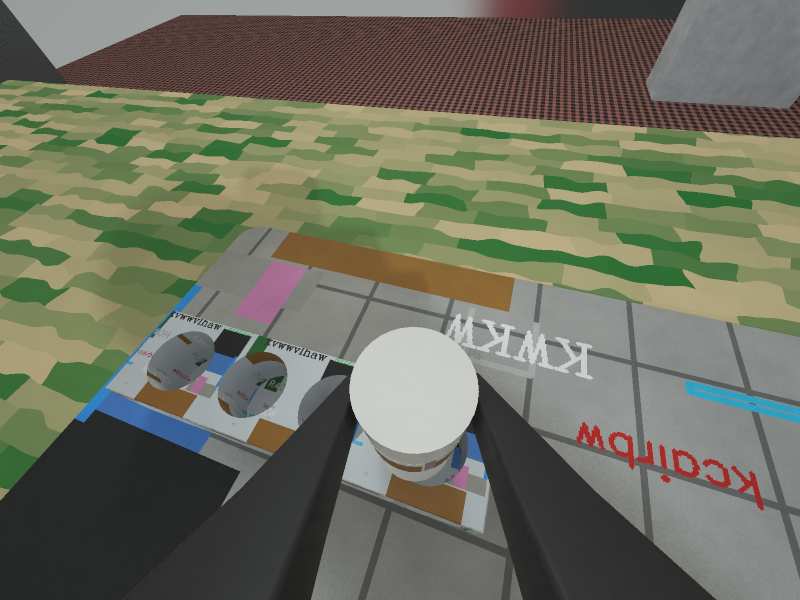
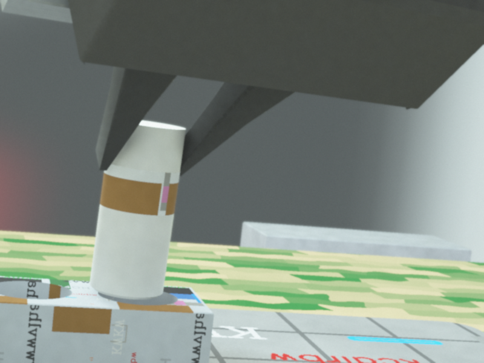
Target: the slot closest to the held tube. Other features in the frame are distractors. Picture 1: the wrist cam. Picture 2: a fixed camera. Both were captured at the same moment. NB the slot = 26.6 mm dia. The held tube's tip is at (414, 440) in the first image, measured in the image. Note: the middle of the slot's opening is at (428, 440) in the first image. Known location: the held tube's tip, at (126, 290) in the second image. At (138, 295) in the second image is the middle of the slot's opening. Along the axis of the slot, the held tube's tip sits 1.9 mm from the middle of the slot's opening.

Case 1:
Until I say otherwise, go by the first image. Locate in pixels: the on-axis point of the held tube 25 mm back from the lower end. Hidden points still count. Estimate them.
(413, 422)
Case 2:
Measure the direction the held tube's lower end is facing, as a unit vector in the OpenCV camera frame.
[0.04, 0.56, 0.83]
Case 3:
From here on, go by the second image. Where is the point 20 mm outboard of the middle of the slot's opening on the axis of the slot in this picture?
(144, 236)
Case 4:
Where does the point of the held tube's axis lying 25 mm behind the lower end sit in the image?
(136, 216)
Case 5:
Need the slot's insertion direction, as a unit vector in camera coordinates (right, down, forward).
[-0.11, 0.99, 0.09]
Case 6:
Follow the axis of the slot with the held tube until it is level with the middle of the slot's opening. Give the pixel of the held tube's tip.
(125, 296)
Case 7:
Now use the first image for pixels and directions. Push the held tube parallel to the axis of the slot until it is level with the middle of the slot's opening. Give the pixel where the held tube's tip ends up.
(414, 441)
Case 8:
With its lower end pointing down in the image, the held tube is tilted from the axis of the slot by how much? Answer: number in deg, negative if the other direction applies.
-2
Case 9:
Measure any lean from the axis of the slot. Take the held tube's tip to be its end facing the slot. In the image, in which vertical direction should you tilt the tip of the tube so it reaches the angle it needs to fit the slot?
Down
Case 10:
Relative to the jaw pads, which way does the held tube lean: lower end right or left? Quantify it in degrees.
0°
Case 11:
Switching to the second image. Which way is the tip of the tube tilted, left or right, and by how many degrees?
Left, 2 degrees
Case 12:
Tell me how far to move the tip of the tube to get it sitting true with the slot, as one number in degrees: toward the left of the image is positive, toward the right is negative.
-2°
